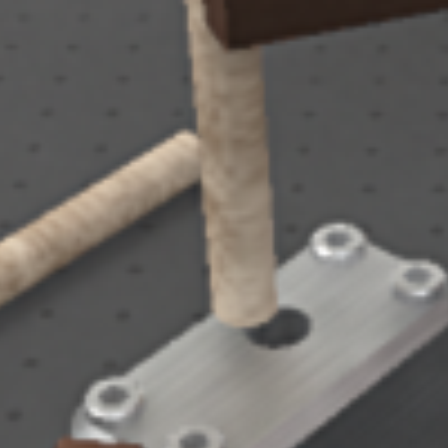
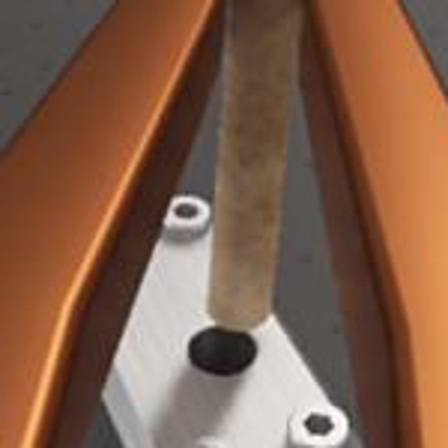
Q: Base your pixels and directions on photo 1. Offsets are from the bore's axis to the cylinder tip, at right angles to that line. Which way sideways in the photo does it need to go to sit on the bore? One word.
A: right
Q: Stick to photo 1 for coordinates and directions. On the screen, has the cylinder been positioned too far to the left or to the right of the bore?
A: It has been positioned too far to the left.
